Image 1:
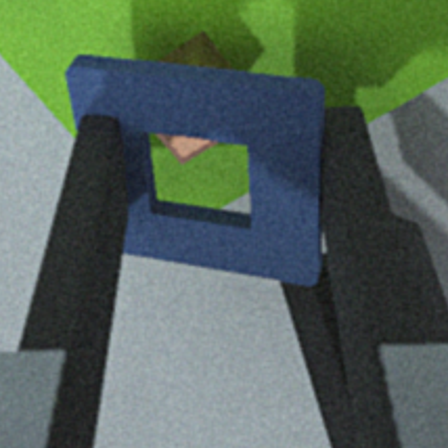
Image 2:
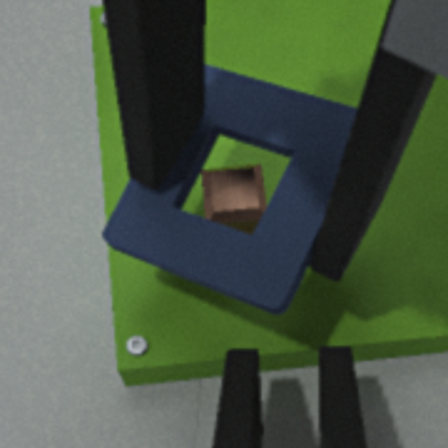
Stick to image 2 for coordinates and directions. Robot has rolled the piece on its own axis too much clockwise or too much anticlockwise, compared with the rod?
clockwise
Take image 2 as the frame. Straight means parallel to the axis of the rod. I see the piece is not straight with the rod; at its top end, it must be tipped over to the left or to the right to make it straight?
It must be tipped to the right.
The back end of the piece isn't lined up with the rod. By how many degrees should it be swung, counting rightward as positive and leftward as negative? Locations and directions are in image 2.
+16.4°
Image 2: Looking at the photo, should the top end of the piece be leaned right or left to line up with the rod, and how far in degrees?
Right, 16.4°
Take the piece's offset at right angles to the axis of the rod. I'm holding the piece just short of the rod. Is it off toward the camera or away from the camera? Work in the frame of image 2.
It's off toward the camera.
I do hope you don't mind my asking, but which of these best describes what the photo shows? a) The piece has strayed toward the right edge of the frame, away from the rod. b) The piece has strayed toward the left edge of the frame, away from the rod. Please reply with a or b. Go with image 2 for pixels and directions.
a
